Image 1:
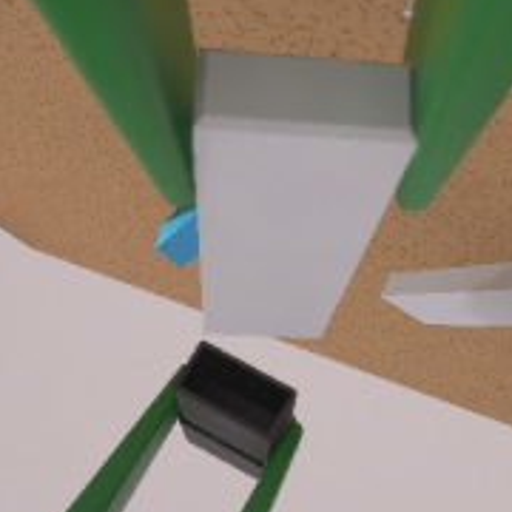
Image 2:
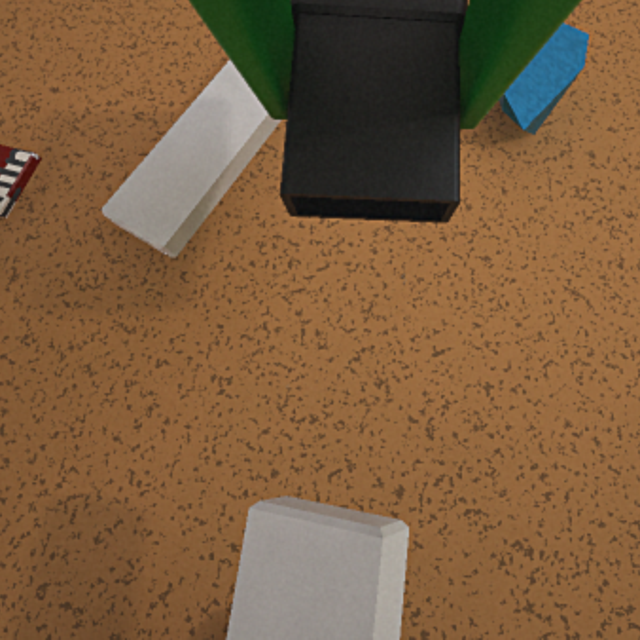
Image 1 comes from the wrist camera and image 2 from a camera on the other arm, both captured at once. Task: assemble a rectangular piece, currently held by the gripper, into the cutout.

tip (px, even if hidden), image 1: [263, 315]
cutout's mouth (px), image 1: [235, 389]
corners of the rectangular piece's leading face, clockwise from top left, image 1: [211, 295], [315, 300], [314, 335], [209, 330]
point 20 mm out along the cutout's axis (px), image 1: [233, 367]
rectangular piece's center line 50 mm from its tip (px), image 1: [280, 229]
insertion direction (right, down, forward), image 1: [-0.08, 0.36, 0.93]
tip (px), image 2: [329, 510]
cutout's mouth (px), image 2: [370, 209]
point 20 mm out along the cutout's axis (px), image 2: [365, 326]
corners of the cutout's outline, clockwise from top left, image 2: [289, 196], [450, 203], [440, 220], [297, 215]
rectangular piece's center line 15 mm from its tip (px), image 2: [314, 623]
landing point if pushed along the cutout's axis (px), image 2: [346, 216]
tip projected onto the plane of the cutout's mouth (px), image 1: [261, 378]
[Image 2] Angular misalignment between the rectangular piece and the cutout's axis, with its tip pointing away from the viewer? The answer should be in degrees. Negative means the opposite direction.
3
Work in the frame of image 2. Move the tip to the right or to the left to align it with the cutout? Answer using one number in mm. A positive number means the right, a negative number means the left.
4
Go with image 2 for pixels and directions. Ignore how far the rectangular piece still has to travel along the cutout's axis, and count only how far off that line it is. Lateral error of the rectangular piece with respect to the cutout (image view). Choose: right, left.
Left
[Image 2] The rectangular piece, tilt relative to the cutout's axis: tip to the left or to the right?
right
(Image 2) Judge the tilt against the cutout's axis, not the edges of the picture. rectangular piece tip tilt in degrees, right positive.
5
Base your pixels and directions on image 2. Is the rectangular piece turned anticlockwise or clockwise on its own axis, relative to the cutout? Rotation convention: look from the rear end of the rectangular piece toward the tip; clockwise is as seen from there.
anticlockwise
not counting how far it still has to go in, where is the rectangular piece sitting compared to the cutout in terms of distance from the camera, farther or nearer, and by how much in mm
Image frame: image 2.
farther, 6 mm
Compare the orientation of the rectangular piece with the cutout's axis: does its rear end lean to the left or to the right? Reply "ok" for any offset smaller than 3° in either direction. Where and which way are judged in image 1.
ok
